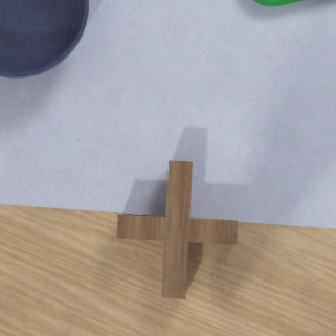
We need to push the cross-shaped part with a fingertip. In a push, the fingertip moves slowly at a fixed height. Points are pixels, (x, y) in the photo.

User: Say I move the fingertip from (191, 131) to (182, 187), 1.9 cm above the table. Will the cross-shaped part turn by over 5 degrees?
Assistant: No.

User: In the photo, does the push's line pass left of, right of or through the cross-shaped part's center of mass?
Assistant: Through it

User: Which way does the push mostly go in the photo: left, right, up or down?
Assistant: down
